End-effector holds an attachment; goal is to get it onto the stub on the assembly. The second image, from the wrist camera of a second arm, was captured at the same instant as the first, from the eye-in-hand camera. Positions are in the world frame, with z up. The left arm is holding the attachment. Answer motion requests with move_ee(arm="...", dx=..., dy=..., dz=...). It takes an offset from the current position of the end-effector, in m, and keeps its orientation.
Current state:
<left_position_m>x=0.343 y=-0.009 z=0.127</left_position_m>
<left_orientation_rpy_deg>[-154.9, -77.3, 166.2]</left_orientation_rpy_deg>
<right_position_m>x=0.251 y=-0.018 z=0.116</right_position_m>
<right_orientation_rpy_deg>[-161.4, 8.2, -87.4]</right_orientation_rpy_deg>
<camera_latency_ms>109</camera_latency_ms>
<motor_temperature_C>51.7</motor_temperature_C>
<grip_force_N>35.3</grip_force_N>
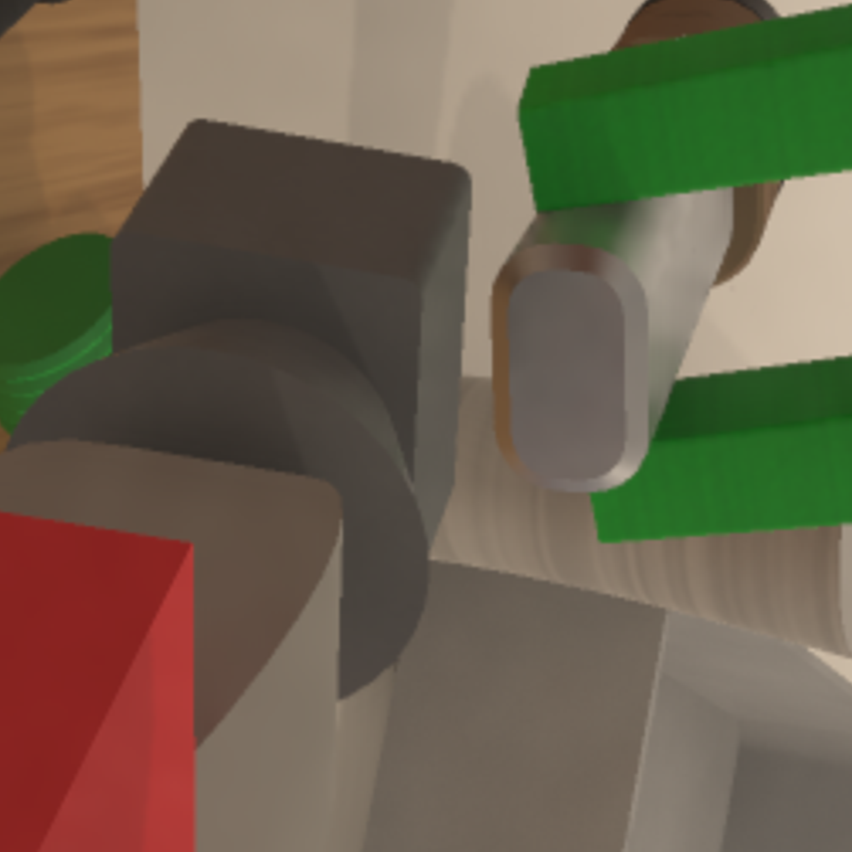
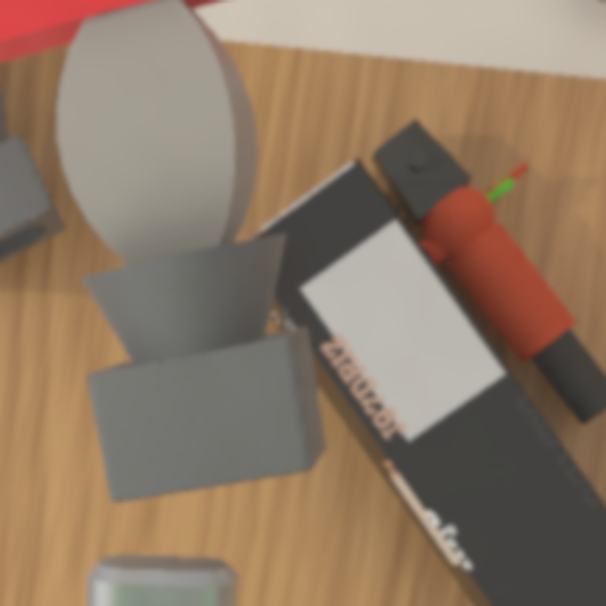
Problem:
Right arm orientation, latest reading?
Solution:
[-161.4, 8.2, -87.4]
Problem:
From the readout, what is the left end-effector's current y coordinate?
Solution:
-0.009 m
